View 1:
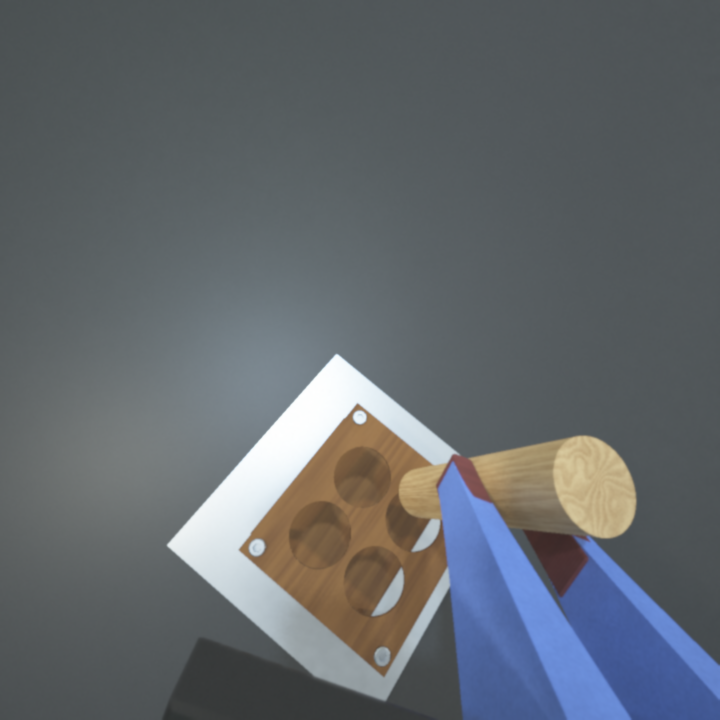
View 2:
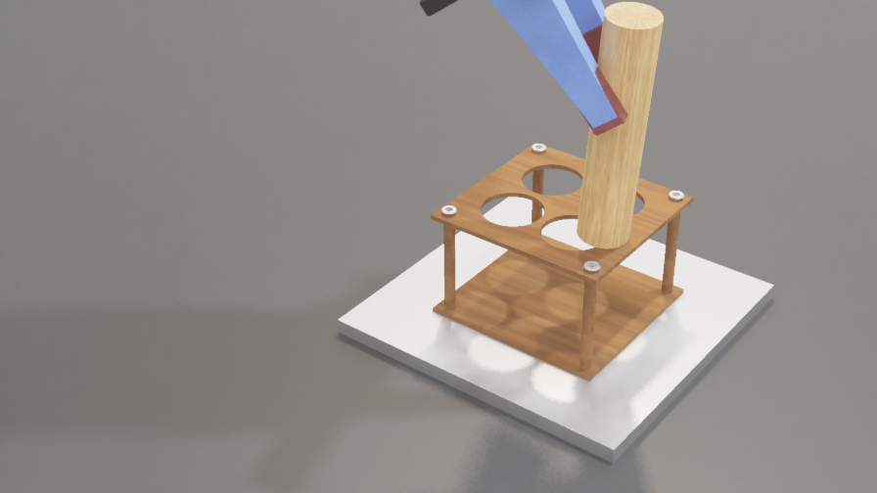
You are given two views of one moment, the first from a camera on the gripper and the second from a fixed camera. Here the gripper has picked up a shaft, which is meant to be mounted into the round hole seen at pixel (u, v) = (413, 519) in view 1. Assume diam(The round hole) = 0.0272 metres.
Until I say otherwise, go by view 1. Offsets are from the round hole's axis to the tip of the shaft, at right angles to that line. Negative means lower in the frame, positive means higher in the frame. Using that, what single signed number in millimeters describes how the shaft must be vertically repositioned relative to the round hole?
-12.1 mm

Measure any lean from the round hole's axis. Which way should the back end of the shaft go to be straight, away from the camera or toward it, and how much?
Toward the camera, 3 degrees.

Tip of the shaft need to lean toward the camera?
No

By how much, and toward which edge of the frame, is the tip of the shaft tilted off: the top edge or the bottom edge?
4° toward the bottom edge

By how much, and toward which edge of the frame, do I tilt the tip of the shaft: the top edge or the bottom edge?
4° toward the top edge
